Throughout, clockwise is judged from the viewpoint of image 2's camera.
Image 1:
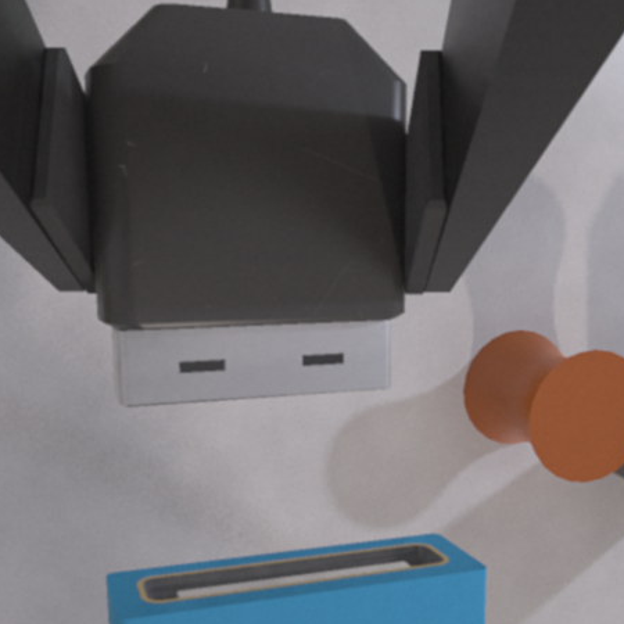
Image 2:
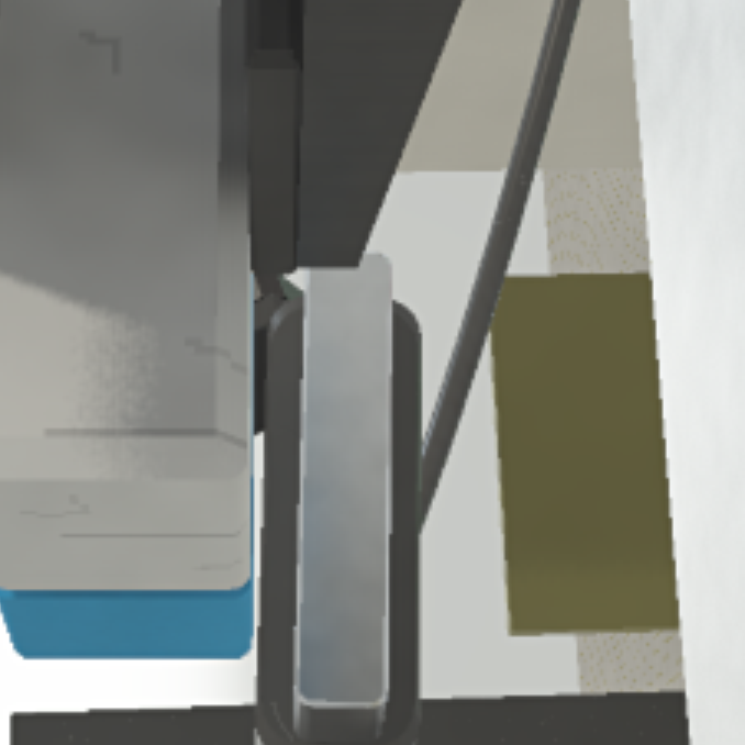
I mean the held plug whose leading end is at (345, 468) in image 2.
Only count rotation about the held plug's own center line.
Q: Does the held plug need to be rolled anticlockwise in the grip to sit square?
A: yes

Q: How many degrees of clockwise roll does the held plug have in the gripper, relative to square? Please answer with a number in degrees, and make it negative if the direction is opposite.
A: 20
